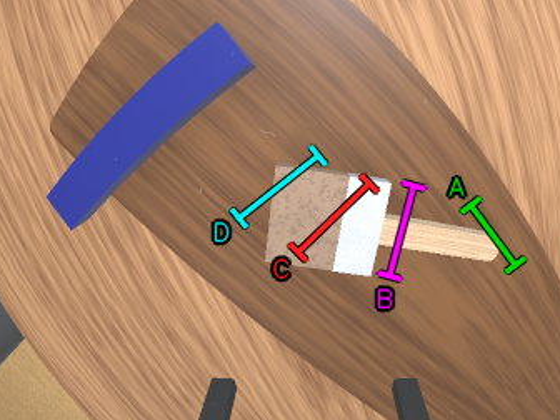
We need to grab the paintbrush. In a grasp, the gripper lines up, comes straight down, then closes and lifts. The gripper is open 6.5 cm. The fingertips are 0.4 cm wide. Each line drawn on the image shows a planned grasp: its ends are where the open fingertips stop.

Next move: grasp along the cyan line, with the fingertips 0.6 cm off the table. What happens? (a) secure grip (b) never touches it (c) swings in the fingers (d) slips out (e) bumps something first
d
